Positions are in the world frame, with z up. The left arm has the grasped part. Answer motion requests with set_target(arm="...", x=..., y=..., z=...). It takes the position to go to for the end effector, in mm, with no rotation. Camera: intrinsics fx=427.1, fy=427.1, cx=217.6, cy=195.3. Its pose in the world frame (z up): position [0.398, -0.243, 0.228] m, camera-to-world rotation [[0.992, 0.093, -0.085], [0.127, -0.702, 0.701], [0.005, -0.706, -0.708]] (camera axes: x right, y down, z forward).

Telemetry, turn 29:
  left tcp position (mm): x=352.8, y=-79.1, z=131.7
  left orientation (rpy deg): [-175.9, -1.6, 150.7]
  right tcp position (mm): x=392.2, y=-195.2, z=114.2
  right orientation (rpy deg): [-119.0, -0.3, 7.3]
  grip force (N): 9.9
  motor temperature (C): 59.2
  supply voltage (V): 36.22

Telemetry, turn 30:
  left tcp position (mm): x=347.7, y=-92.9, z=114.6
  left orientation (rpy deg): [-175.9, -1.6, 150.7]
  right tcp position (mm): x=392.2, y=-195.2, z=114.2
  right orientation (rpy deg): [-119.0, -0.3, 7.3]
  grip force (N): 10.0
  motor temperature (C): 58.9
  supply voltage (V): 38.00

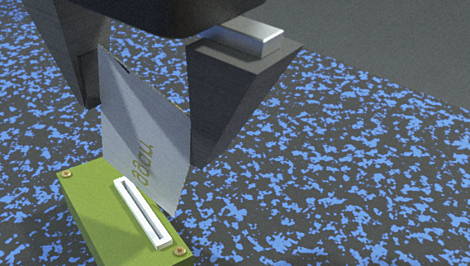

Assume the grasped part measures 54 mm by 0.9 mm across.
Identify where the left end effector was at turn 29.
x=352.8, y=-79.1, z=131.7
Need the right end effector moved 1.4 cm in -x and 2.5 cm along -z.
set_target(arm="right", x=378.2, y=-195.2, z=89.2)
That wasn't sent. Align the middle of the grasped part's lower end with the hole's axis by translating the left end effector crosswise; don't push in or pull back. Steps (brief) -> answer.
Now at x=347.7, y=-92.9, z=114.6
Move by x=-1.5, y=2.2, z=0.0
x: 347.7 - 1.5 = 346.2
y: -92.9 + 2.2 = -90.7
z: 114.6 + 0.0 = 114.6
Answer: set_target(arm="left", x=346.2, y=-90.7, z=114.6)
